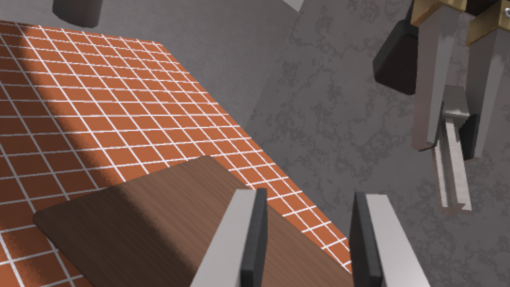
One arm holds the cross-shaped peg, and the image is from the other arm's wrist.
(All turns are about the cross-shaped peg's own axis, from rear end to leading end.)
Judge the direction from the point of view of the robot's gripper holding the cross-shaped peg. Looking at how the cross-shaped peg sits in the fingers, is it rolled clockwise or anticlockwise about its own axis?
clockwise
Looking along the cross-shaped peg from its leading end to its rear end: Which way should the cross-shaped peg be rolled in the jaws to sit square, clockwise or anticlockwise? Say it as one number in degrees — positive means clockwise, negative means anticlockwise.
14
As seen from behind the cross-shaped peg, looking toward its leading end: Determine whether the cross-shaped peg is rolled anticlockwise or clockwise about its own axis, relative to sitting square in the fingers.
clockwise
